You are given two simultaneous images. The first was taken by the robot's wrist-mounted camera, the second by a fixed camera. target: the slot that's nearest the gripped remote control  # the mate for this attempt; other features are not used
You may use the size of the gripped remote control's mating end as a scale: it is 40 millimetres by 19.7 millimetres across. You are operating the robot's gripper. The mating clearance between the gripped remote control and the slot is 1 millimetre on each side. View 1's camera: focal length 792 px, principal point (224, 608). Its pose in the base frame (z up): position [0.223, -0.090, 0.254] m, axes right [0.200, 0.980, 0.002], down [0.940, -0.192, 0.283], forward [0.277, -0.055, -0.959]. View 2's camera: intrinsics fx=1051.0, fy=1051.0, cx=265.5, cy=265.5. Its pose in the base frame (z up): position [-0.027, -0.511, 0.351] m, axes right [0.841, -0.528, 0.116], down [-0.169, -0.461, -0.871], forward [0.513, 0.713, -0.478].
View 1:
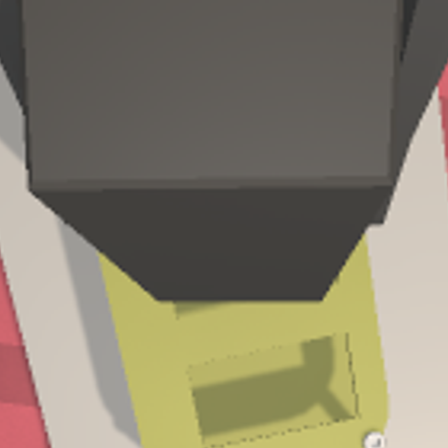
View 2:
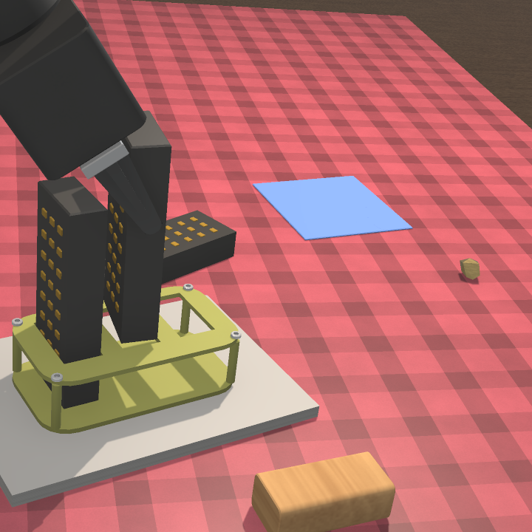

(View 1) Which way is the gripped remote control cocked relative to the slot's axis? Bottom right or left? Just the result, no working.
Right

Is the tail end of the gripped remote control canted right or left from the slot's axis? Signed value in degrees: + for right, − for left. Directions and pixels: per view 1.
-3

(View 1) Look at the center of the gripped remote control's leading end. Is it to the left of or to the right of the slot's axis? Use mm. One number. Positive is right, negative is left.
-2

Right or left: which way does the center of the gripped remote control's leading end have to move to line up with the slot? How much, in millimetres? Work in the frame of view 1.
2 mm right

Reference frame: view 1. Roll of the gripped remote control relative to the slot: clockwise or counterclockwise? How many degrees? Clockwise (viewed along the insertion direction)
12° clockwise

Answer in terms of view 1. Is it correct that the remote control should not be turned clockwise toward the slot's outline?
Yes

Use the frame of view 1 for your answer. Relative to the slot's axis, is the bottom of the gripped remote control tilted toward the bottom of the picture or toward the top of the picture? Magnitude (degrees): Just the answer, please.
1° down
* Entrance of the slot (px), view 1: (249, 255)
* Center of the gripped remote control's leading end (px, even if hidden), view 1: (240, 259)
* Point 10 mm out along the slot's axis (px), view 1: (250, 249)
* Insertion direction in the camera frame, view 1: [0.00, -0.28, 0.96]
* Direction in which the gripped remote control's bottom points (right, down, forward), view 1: [0.05, -0.26, 0.96]
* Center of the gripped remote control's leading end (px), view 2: (130, 320)
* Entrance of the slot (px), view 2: (125, 326)
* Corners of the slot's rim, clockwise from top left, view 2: (91, 310), (126, 303), (160, 341), (124, 350)
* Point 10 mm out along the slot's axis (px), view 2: (126, 310)
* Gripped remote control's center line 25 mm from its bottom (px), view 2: (132, 282)
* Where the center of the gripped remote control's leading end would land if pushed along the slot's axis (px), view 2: (129, 328)
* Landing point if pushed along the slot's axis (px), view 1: (239, 262)
